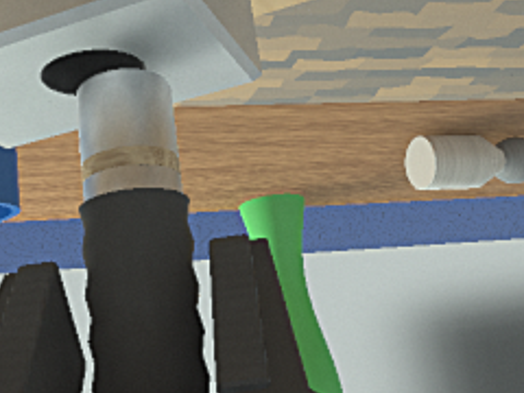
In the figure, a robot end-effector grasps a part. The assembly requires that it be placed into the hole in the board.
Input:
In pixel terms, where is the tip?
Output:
(123, 89)

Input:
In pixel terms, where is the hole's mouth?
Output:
(93, 74)

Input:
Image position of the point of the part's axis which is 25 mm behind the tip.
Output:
(135, 216)

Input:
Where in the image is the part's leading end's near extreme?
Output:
(122, 69)

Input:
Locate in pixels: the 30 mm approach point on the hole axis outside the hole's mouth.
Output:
(107, 226)

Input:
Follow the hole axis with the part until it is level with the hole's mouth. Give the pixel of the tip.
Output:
(121, 69)

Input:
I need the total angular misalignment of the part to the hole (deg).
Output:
2
